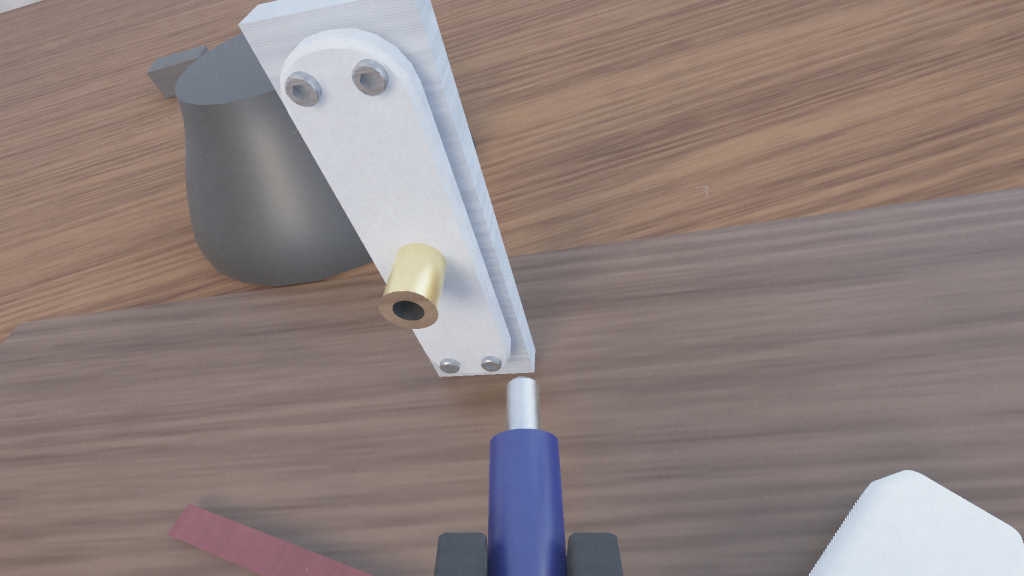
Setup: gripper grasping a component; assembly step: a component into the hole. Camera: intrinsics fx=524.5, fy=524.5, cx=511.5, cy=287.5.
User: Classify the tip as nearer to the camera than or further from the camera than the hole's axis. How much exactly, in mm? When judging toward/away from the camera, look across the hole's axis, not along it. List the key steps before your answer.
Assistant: Tip at (522, 382), hole at (408, 310)
Gap along the axis ≈ 9.2 mm
Pushed straight in, it lands at (525, 338)
Its miss has a component of 9.0 px further from the camera
Scale that way ≈ 3.3 px/mm
Offset = 9.0 / 3.3 = 2.7 mm
Answer: 2.7 mm further
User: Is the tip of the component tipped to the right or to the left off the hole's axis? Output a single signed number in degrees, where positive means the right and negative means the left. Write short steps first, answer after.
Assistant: Tip at (522, 382)
20 mm back along its center line: (525, 501)
If it were straight, that would be at (514, 500)
The difference has a component of 11.6 px to the right
At about 6.75 px/mm, that's 11.6 / 6.75 = 1.7 mm
Its rear end leans asin(1.7 / 20) = 5° that way, so its tip points to the left
Answer: -5
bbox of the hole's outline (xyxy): [392, 300, 424, 320]
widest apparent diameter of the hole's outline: 33 px
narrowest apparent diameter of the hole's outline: 19 px
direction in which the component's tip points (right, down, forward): [-0.01, -0.77, 0.64]
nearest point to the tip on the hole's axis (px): (397, 354)
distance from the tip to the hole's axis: 21.7 mm
